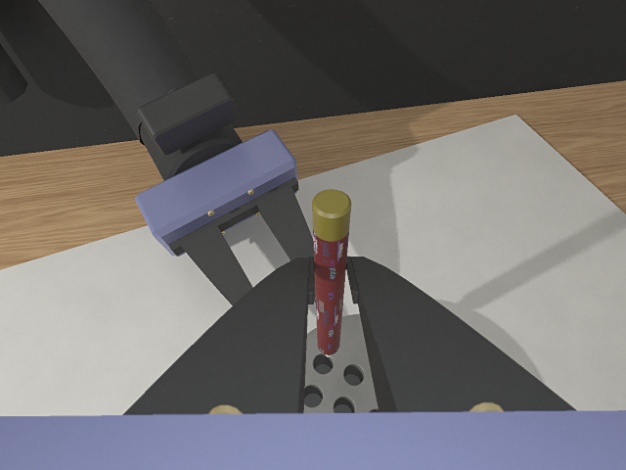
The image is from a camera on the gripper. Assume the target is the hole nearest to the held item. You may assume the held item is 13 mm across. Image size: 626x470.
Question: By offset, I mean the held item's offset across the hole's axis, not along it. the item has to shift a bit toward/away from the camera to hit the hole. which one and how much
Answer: away, 1.4 mm
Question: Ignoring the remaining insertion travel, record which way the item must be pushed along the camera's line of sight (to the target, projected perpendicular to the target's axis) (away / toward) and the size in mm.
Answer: Away, 1.4 mm
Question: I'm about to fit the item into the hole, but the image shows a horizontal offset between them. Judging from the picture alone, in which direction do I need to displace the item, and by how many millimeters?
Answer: Left, 3.1 mm.
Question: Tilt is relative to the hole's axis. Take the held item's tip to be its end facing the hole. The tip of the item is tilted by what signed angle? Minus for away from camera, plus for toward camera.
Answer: +3°
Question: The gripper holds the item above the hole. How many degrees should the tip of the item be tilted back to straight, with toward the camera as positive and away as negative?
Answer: -3°
